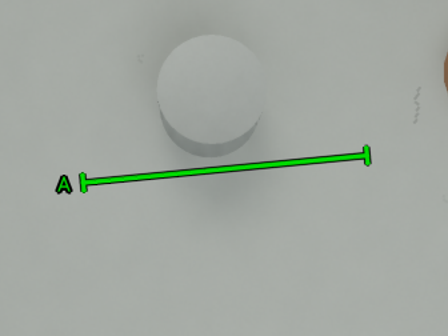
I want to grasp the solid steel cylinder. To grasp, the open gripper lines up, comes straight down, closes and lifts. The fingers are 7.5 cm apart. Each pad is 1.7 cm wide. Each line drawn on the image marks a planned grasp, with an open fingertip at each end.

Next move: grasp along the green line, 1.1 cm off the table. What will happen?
A finger catches its edge, and pushes it aside.
